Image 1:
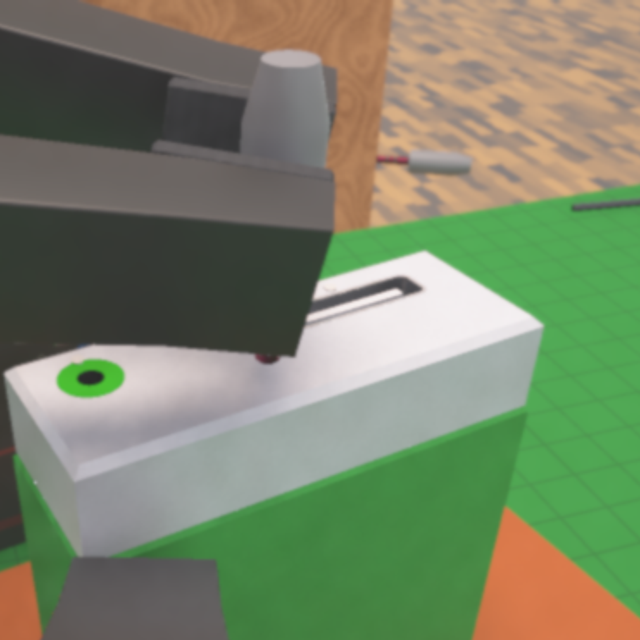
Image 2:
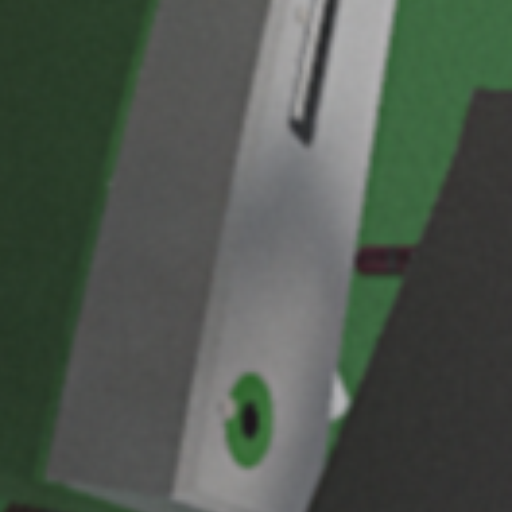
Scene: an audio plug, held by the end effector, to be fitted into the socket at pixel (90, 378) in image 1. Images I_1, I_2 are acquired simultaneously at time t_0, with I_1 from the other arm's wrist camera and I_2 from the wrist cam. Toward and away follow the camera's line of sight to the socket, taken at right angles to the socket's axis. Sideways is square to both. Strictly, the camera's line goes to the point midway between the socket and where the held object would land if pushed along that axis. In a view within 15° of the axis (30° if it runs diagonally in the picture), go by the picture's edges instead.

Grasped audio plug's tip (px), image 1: [267, 359]
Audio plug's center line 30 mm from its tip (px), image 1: [284, 142]
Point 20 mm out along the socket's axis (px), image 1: [78, 246]
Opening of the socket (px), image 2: [249, 420]
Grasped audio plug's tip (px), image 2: [357, 261]
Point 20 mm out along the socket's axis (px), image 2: [446, 434]
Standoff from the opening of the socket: 0.003 m
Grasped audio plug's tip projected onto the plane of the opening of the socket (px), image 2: [332, 260]
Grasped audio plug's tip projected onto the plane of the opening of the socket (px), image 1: [266, 378]
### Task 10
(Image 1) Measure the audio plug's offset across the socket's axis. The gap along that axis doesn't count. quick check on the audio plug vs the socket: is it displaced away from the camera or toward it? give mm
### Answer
toward the camera, 1 mm
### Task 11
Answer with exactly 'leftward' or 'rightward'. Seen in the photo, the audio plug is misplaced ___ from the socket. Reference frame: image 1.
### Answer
rightward
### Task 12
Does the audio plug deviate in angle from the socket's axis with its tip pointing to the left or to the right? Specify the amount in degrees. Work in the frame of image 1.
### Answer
Left, 2°
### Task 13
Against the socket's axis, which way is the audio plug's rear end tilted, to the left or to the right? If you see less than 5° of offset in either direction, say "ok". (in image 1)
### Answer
ok
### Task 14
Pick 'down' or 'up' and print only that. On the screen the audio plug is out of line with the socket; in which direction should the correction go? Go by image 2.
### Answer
down
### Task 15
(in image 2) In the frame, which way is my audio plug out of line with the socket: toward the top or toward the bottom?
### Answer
top
